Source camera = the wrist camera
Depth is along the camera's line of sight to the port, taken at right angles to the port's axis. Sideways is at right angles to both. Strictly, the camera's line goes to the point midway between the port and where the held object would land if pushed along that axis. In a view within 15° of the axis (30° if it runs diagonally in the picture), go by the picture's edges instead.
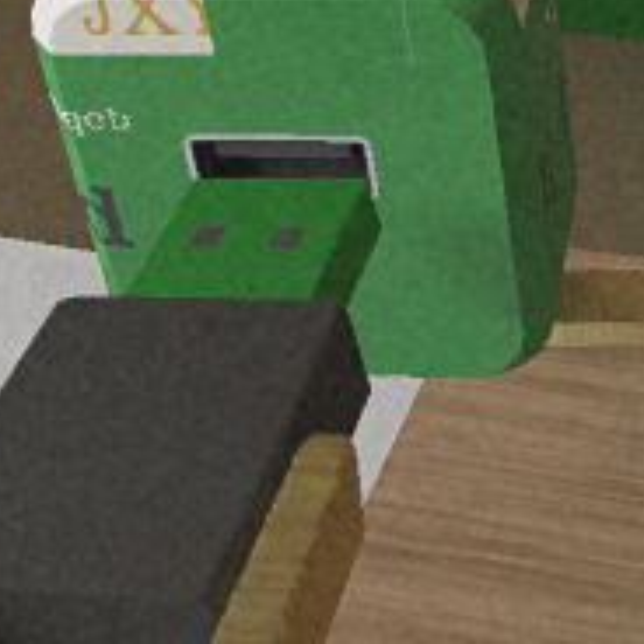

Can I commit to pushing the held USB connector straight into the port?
No. Tilt the held USB connector's rear end 5° right, pivoting on its tip. Roll it 5° clockwise, as seen from its rear end. Move the held USB connector 1.3 mm left and 4.8 mm away from the camera. Then slide it straight in.
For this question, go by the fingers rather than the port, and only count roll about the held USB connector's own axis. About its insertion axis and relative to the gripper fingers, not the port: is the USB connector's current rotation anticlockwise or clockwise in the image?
anticlockwise
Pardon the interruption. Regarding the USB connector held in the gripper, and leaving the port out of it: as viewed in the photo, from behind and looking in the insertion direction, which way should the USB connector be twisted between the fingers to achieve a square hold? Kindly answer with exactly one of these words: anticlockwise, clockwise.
clockwise
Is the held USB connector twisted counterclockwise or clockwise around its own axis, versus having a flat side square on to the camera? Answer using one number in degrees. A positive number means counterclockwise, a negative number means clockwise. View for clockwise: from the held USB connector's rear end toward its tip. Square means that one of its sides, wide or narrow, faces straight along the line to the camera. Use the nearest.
34
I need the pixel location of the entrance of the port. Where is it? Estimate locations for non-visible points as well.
(281, 167)
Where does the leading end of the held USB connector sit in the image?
(288, 202)
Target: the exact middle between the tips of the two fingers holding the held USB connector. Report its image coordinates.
(142, 460)
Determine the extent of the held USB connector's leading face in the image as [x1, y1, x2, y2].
[194, 175, 384, 230]
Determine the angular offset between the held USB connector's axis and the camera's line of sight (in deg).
47
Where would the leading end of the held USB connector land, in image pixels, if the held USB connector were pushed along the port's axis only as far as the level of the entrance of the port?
(319, 124)
